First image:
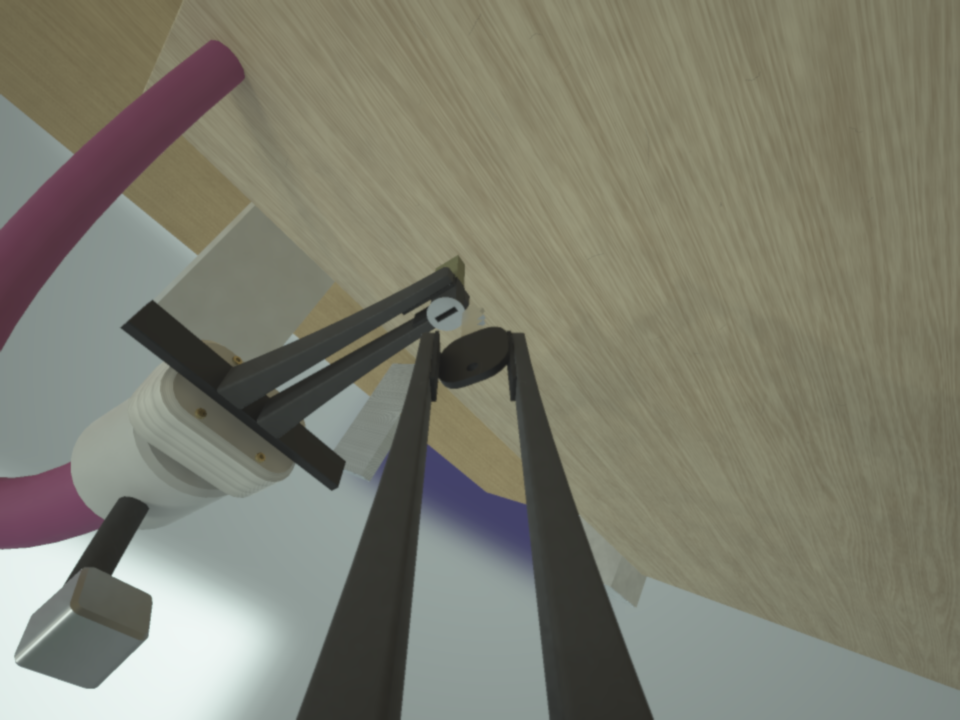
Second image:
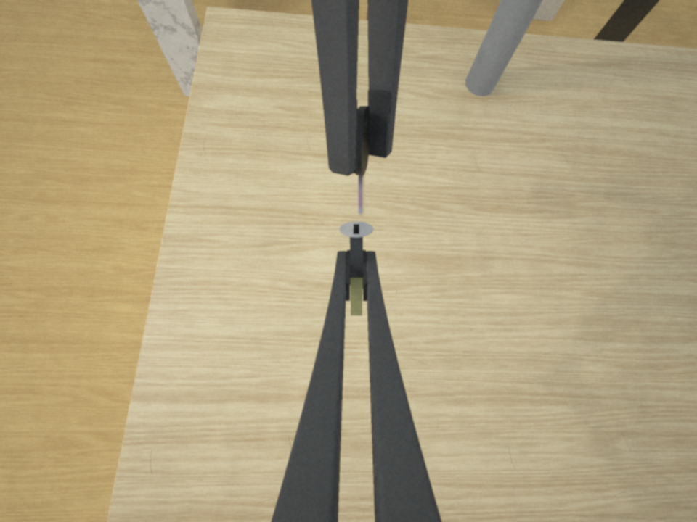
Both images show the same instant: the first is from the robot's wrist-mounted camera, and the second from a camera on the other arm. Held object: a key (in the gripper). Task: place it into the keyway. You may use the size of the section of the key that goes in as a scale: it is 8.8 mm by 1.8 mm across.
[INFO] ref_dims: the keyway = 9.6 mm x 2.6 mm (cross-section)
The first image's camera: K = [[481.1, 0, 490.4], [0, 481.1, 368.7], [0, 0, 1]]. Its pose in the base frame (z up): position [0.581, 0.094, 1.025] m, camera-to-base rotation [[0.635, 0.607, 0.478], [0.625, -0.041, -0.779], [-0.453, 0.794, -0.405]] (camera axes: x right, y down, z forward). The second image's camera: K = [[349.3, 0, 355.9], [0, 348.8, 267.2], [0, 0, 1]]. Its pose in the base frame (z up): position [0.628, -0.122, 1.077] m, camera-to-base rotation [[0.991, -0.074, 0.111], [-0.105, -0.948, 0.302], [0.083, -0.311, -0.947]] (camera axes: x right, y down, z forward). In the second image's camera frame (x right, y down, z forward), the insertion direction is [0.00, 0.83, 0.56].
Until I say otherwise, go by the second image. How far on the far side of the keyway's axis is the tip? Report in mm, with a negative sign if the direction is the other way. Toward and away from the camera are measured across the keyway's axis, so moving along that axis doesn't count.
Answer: 11
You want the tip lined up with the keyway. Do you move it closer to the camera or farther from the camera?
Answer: closer
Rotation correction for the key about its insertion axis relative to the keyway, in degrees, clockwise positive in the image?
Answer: -9
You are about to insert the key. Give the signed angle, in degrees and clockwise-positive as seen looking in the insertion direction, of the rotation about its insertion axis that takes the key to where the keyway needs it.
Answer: -9°
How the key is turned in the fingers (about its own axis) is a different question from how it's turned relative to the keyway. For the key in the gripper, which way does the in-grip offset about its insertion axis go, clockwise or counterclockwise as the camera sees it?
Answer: counterclockwise
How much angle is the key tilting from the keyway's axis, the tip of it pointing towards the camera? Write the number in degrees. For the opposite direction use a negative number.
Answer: 0
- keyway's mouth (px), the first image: (446, 314)
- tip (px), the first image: (473, 307)
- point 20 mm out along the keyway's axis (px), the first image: (443, 343)
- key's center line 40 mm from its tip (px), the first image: (474, 369)
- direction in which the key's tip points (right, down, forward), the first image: [-0.03, -0.60, 0.80]
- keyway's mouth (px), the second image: (356, 229)
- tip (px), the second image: (361, 215)
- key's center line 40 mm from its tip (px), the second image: (362, 121)
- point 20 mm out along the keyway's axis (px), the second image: (356, 184)
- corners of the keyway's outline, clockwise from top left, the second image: (353, 224), (359, 224), (359, 234), (353, 234)
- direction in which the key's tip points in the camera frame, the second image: [0.00, 0.83, 0.56]
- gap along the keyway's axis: 1 mm
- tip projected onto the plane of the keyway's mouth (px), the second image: (361, 217)
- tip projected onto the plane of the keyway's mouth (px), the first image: (473, 305)
